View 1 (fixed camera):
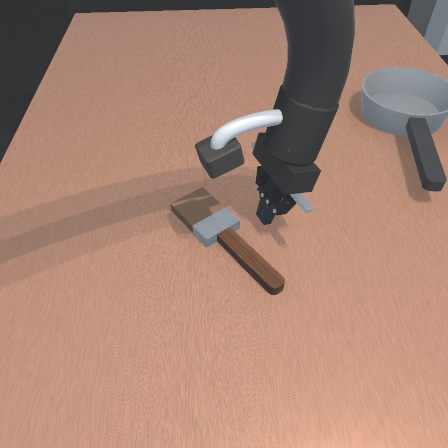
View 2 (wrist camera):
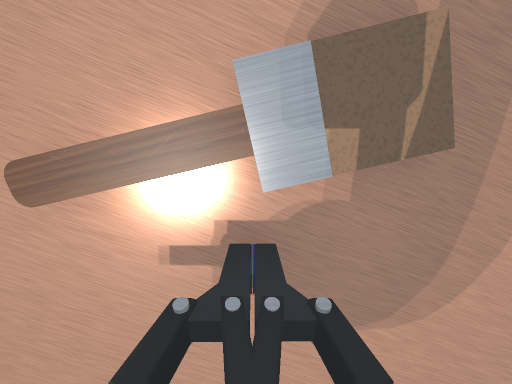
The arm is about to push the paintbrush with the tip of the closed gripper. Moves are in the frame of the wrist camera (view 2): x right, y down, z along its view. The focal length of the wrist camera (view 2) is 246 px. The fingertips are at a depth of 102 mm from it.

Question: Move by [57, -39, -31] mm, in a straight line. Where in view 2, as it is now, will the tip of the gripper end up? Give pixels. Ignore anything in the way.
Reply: [445, 145]

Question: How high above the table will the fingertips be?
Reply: 29 mm

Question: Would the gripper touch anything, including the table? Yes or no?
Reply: No
